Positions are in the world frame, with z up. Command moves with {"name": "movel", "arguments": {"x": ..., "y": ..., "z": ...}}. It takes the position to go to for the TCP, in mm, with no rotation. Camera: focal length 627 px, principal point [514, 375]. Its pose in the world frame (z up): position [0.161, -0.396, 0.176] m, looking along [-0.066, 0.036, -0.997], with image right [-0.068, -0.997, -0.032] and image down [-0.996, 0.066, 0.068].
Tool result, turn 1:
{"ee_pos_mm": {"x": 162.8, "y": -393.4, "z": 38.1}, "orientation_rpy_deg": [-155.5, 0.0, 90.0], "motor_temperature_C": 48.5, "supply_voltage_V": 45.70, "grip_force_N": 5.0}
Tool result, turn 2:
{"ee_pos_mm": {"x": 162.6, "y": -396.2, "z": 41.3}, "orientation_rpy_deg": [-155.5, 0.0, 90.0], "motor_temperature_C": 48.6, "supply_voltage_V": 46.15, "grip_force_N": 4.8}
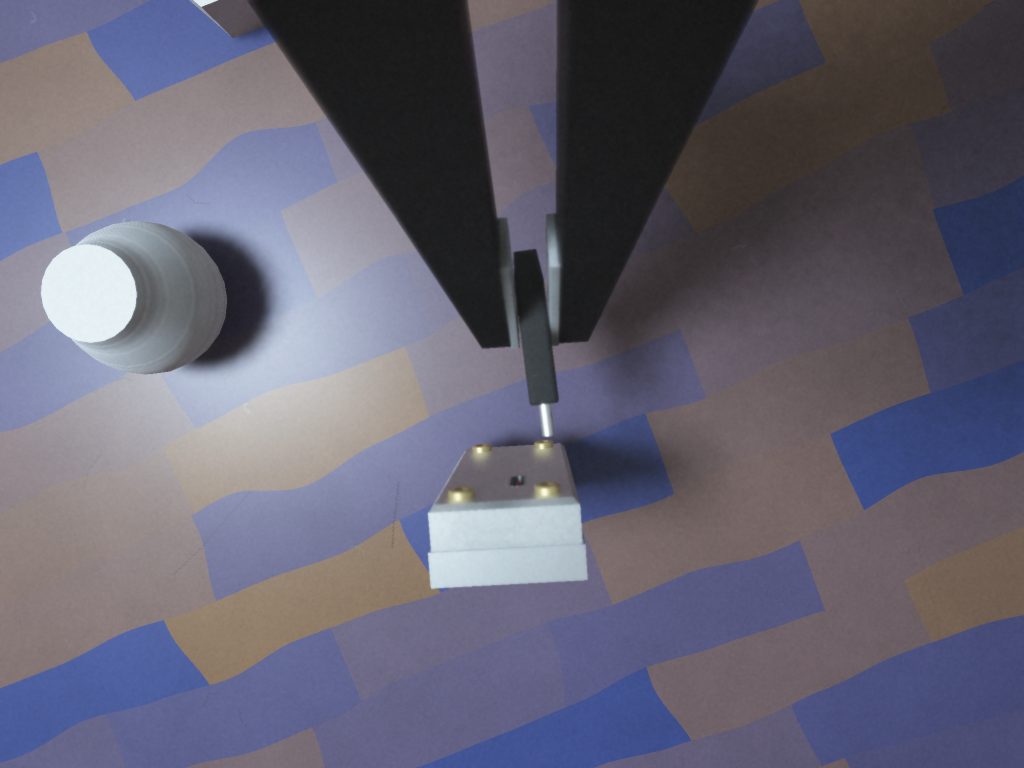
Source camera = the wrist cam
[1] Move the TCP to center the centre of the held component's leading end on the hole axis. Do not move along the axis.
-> {"name": "movel", "arguments": {"x": 162.6, "y": -389.3, "z": 46.1}}
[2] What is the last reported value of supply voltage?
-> 46.15 V
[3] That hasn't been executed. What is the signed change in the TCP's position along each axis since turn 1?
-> {"x": -0.2, "y": -2.8, "z": 3.2}
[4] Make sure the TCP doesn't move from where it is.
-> {"name": "movel", "arguments": {"x": 162.6, "y": -396.2, "z": 41.3}}
